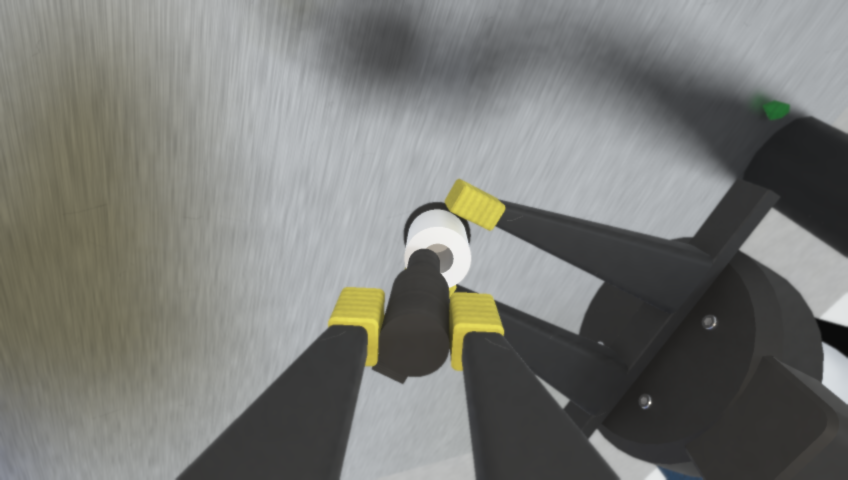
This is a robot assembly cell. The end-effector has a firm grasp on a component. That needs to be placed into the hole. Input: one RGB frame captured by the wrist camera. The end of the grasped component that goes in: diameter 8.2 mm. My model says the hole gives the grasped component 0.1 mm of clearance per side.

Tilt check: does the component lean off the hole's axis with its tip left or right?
right
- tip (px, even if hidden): [424, 262]
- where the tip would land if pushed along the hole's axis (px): [424, 259]
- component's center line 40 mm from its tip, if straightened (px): [420, 340]
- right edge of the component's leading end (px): [439, 263]
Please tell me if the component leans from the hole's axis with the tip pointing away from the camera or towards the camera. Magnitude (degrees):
towards, 1°
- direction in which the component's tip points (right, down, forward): [0.05, -0.32, 0.95]
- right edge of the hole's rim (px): [453, 259]
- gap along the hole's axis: 2.4 mm
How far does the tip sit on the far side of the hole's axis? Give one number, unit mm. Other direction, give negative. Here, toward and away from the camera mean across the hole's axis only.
0.3
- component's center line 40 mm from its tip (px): [413, 344]
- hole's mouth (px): [437, 258]
